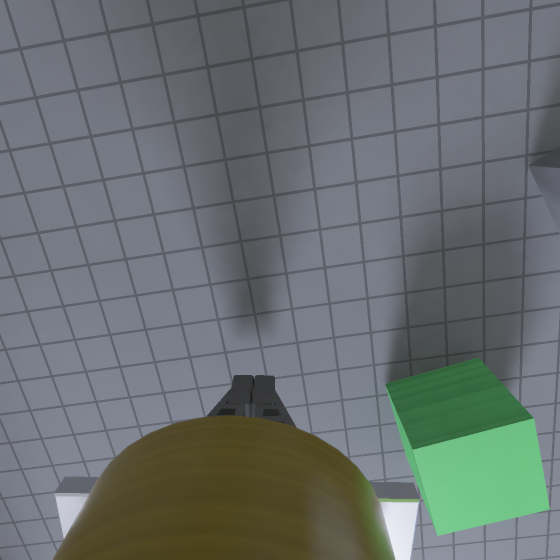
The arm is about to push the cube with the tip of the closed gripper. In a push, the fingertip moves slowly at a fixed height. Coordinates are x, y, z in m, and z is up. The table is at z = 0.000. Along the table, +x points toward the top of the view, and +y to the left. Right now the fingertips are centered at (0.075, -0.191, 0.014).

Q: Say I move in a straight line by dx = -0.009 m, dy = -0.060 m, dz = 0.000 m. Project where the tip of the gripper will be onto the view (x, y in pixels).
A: (413, 412)

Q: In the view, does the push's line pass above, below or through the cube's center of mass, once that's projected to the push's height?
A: Above it

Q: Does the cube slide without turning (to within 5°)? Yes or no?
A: No
